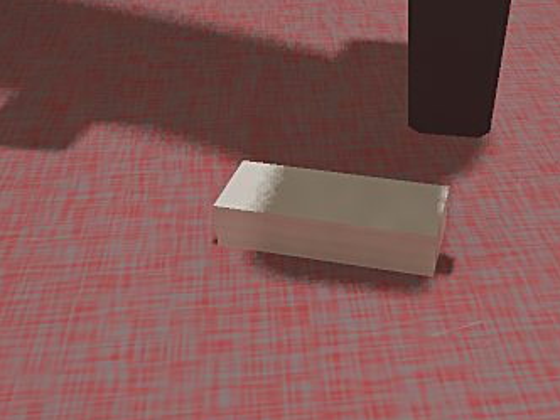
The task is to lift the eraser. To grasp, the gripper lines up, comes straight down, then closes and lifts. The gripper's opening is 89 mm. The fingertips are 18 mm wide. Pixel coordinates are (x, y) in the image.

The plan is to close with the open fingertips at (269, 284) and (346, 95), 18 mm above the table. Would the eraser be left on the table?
Yes.
